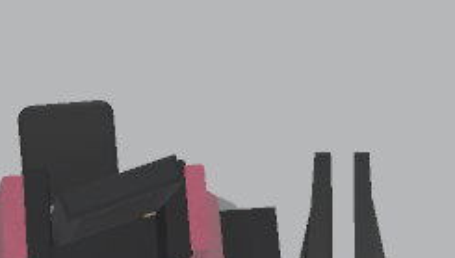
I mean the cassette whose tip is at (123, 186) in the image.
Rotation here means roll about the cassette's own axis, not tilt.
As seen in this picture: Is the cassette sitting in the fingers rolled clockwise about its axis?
No
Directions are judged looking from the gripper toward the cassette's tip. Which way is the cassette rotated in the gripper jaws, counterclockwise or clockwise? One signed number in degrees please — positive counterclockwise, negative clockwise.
-16
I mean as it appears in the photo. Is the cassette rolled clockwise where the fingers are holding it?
No
